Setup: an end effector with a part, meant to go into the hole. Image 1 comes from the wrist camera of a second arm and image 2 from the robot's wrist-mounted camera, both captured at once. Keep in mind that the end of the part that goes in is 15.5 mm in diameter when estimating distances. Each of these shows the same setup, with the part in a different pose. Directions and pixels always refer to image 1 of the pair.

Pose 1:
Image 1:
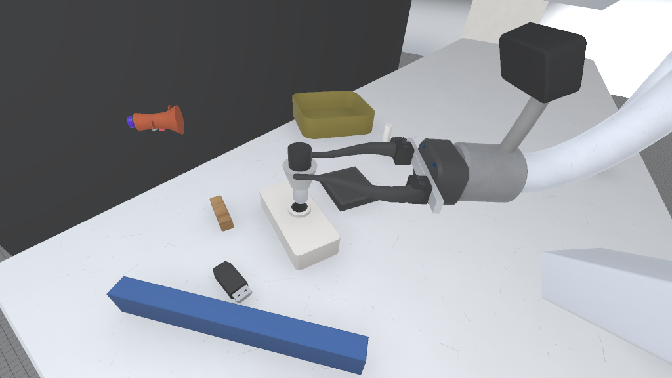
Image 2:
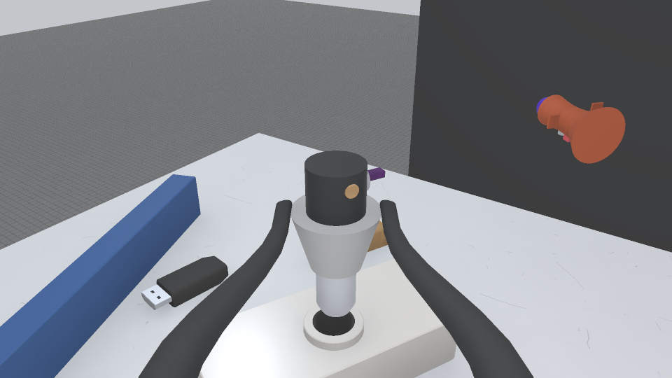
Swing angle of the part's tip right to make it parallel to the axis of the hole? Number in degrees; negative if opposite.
0

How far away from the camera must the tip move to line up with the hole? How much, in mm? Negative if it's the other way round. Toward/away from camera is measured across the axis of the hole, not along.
-0.8

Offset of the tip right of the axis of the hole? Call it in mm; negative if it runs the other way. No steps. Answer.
1.5

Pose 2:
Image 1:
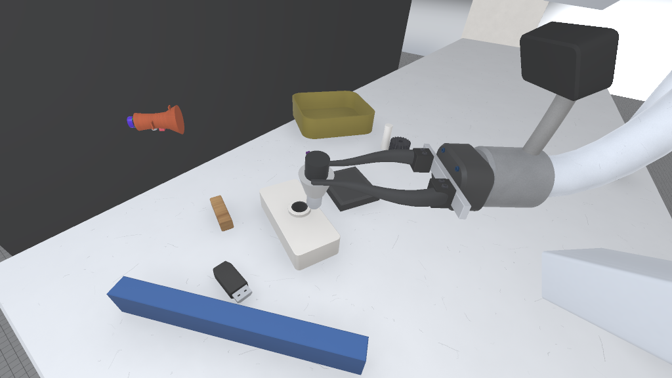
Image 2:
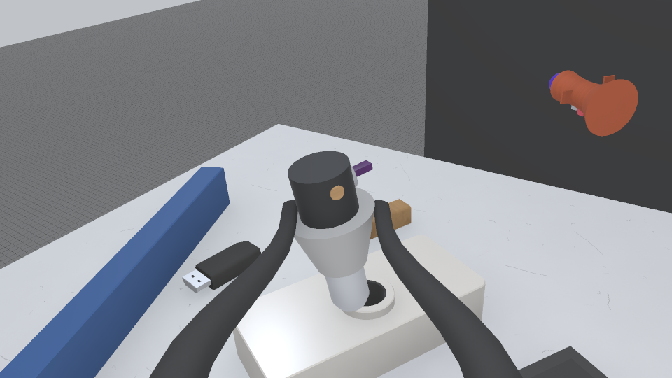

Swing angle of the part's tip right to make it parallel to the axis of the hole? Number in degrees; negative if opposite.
2

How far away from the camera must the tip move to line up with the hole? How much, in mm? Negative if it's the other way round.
7.4

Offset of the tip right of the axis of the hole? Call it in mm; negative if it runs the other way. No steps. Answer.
15.0
